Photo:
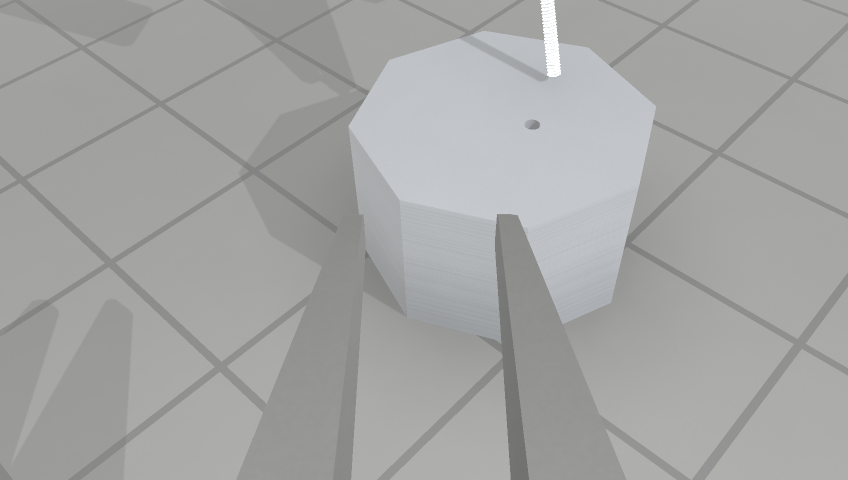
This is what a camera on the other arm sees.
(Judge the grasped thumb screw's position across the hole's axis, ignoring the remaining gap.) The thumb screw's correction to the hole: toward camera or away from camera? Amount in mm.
Toward camera, 20 mm.
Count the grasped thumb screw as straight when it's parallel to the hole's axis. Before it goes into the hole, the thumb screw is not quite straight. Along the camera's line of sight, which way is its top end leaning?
Away from the camera
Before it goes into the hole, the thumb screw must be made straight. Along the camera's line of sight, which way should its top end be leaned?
Toward the camera
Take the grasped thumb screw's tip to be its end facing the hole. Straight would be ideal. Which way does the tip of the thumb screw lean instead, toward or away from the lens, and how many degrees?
Toward the lens, 17°
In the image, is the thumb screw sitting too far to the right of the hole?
Yes
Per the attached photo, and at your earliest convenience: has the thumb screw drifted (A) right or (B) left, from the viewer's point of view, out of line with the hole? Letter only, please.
A
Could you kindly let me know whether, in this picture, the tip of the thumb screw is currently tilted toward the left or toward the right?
The tip is tilted toward the right.
